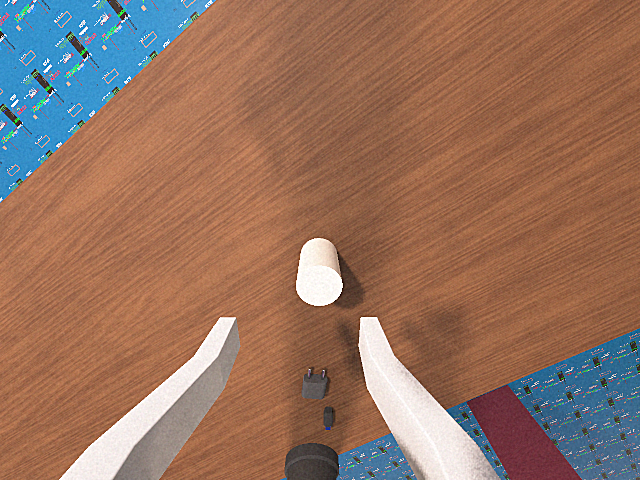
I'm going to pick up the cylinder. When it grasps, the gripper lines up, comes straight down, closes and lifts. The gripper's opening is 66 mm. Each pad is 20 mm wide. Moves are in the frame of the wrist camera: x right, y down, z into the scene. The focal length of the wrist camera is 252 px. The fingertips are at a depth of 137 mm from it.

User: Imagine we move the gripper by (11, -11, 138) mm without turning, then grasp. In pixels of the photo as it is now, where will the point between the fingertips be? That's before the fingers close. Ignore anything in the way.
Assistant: (319, 275)

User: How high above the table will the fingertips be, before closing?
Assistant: 23 mm

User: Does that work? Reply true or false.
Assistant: true

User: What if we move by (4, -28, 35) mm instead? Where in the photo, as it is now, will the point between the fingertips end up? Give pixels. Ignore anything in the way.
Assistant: (309, 272)

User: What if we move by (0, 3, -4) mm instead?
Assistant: (298, 340)

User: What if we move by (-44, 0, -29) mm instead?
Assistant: (190, 357)

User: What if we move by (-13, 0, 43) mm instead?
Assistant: (286, 310)
